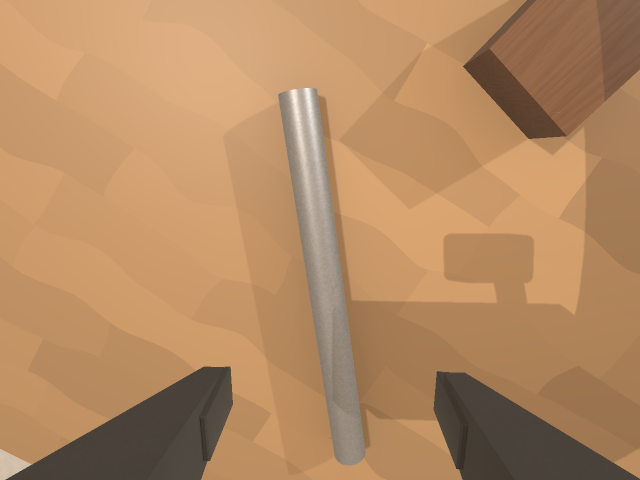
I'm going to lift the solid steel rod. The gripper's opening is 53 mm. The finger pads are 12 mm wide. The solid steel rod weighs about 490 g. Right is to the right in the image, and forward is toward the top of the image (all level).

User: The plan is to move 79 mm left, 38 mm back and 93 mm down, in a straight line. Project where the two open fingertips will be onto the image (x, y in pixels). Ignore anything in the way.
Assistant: (138, 337) and (235, 339)

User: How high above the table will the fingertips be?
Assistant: 23 mm

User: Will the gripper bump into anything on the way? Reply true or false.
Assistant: false

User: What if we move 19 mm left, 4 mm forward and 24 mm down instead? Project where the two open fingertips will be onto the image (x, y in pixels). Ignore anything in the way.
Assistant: (194, 327) and (356, 330)

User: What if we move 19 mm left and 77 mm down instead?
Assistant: (237, 283) and (349, 284)

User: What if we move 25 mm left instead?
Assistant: (138, 382) and (336, 387)

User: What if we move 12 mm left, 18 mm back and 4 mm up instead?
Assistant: (186, 452) and (387, 458)
